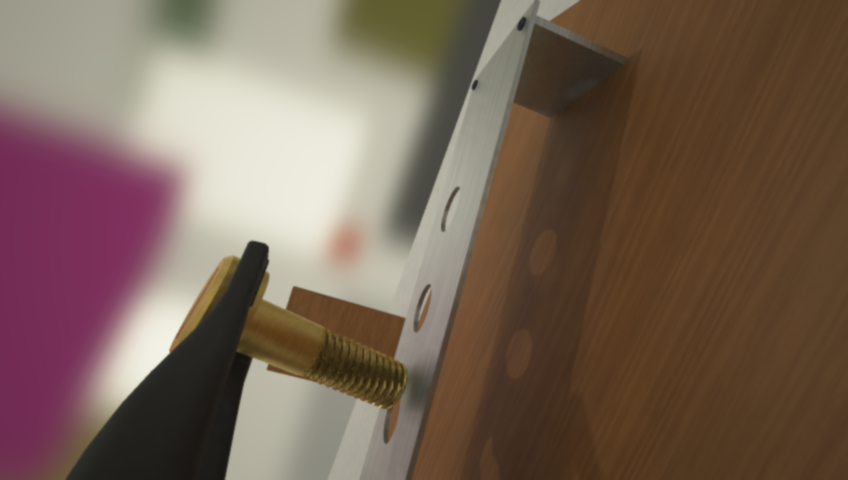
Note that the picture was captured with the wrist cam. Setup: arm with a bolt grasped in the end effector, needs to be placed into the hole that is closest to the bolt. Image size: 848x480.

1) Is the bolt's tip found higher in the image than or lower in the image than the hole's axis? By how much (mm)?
higher, 9.1 mm
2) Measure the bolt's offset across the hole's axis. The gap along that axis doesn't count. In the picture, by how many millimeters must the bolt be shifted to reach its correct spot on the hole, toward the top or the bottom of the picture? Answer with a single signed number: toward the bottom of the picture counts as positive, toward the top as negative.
+9.1 mm
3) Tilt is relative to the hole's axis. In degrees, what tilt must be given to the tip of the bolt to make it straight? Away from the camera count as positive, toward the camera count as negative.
-17°
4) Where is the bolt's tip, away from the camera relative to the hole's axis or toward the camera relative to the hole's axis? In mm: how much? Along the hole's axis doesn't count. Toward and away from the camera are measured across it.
toward, 4.5 mm
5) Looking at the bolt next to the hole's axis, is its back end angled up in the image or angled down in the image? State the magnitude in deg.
up, 7°
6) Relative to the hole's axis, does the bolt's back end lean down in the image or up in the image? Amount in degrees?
up, 7°
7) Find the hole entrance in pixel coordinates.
[391, 415]
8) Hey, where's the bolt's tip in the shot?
[394, 385]
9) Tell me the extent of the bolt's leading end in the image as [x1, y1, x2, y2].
[381, 364, 407, 408]
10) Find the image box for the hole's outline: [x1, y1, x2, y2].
[383, 388, 400, 443]
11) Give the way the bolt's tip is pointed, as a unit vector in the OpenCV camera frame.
[0.77, 0.48, 0.41]
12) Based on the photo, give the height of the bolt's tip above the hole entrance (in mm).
2.6 mm
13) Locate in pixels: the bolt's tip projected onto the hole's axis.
[384, 413]
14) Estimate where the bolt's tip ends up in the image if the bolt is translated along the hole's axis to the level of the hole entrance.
[401, 387]
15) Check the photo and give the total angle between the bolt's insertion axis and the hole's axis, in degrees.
19°
